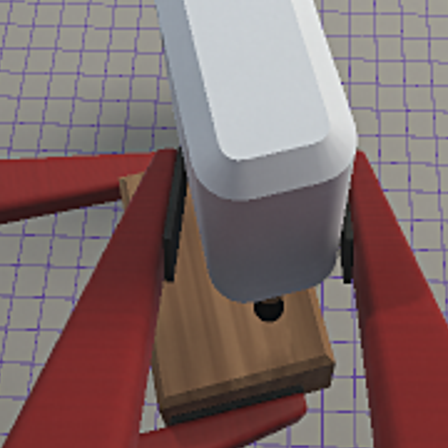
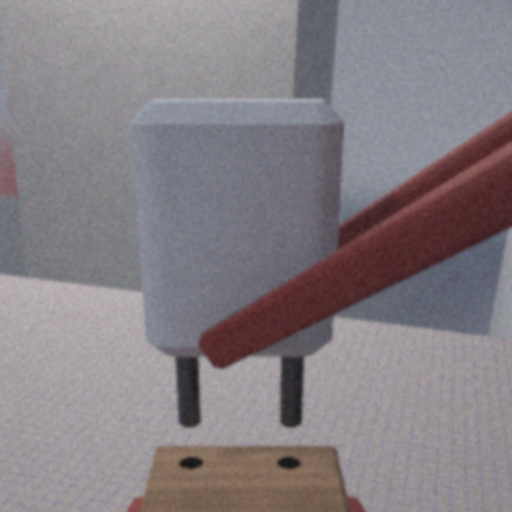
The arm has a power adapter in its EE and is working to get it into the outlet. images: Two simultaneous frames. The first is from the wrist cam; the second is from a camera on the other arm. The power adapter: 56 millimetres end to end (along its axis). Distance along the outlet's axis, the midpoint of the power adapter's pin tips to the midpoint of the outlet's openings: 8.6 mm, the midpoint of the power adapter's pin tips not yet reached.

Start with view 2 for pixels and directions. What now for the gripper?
It's lined up and straight, so push it straight in.
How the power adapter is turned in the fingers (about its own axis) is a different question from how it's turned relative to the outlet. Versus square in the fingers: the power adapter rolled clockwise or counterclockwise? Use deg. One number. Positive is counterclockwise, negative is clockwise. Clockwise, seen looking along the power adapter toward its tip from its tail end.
14.5
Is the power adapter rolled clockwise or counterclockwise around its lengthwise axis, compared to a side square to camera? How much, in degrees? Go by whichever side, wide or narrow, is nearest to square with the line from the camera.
Clockwise, 1.1 degrees
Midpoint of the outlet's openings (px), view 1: (254,247)
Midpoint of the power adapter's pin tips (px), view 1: (253,228)
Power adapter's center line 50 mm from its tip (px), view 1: (249,68)
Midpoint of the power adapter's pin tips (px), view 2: (240,423)
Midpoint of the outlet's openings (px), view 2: (240,462)
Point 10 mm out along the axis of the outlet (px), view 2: (239,417)
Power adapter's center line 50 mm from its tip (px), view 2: (238,144)
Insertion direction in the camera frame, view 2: [0.00, 0.91, 0.41]
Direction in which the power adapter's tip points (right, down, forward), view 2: [0.00, 0.91, 0.41]
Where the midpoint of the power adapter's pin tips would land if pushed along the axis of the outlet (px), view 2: (240,462)
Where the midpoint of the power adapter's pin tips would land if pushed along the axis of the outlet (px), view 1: (254,247)
